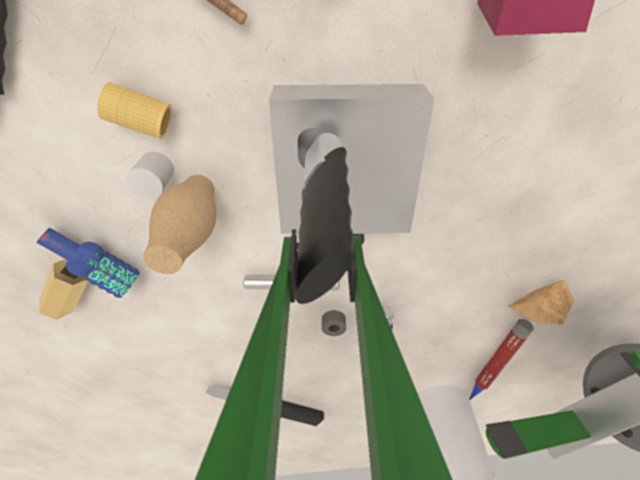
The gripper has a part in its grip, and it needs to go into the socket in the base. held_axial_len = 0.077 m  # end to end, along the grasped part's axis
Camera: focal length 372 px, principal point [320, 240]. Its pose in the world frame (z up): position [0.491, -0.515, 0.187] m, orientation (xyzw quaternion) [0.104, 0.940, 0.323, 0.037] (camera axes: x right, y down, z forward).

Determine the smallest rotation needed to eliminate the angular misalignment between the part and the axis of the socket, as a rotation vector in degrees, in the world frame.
[5, -2, 0]

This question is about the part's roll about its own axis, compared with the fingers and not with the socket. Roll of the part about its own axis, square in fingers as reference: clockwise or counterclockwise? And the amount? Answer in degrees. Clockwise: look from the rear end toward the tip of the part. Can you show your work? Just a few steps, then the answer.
Across its tip, its midline runs from [312, 144] to [333, 157]
Square in the fingers, that would run from [310, 151] to [336, 151]
So it's rolled about 32° clockwise
Final answer: 32° clockwise

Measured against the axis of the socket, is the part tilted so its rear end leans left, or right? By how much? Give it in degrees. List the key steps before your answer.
Tip at [323, 151]
50 mm back along its center line: [322, 222]
If it were straight, that would be at [323, 212]
The difference has a component of 0.8 px left
At about 2.84 px/mm, that's 0.8 / 2.84 = 0.3 mm
Its rear end leans asin(0.3 / 50) = 0° that way
Final answer: 0°

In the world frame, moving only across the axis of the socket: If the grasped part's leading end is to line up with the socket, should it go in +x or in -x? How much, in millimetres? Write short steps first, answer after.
Move right ≈ -5.1 mm, along [-0.97, 0.24, 0.00]
Move away from the camera ≈ 2.9 mm, along [0.24, 0.97, 0.00]
x: -5.1 × -0.97 + 2.9 × 0.24 = 5.6 mm
Final answer: 5.6 mm +x

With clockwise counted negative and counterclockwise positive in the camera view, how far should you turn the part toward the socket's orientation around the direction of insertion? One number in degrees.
+32°

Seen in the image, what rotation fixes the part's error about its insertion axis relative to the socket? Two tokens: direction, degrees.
anticlockwise 32

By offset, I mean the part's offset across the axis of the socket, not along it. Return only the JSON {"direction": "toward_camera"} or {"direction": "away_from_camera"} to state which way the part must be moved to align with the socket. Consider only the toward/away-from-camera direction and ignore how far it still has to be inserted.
{"direction": "away_from_camera"}

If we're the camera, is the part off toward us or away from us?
toward us

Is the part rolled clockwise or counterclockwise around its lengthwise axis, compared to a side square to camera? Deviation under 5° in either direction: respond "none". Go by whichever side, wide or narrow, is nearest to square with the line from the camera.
clockwise

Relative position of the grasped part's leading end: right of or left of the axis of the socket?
right

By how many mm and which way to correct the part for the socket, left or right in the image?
5.1 mm left

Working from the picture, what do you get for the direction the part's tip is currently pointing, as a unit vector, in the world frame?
[-0.03, -0.08, -1.00]

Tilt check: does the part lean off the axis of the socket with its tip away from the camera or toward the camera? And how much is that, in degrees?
5° toward

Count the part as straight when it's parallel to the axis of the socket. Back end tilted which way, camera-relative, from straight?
Away from the camera.

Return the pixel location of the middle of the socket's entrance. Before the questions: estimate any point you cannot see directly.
[312, 150]

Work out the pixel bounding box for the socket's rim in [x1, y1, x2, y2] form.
[297, 129, 326, 170]

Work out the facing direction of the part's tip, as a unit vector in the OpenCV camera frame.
[0.01, -0.68, 0.73]

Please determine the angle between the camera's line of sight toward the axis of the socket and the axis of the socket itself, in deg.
24

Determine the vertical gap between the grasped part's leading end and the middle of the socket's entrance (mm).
6.9

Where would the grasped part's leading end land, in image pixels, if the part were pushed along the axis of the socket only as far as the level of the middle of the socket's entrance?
[323, 144]
